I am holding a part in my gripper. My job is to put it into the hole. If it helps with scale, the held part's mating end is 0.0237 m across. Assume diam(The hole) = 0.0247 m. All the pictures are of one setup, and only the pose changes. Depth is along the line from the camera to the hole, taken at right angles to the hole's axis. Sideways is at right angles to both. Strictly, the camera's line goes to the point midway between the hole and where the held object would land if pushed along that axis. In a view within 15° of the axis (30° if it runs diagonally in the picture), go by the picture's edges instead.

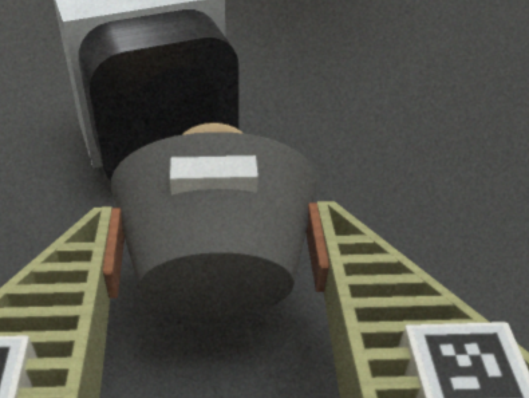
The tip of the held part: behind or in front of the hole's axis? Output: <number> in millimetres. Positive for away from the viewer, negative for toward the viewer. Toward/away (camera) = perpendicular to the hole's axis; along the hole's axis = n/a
-0.8

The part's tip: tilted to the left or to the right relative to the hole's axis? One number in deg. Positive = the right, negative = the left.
16

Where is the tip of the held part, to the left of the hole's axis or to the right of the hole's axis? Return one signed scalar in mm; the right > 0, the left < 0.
2.7

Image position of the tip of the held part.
(213, 157)

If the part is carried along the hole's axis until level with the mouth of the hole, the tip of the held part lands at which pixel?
(183, 102)

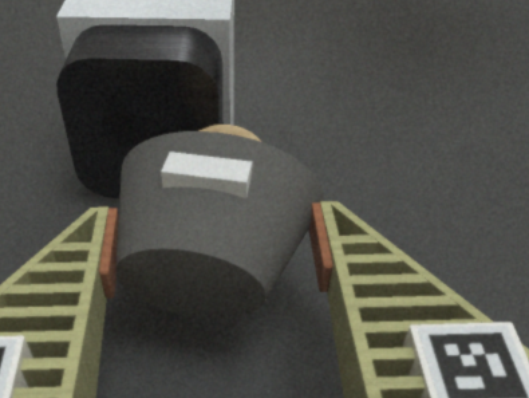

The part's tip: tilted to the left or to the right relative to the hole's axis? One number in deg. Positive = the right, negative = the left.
8

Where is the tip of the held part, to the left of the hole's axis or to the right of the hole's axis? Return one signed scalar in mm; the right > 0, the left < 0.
21.0

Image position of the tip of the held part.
(229, 159)

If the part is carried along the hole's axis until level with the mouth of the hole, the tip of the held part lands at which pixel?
(231, 129)

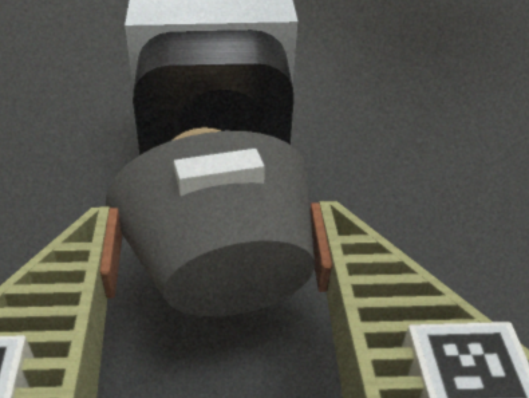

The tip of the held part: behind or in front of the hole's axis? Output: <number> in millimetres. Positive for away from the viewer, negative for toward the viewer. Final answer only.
-0.2

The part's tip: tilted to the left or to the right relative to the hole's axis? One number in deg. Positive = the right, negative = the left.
-11

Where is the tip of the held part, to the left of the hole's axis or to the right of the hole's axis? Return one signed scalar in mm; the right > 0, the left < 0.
-5.7

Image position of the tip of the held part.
(200, 163)

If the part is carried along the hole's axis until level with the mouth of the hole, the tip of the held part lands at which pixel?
(199, 130)
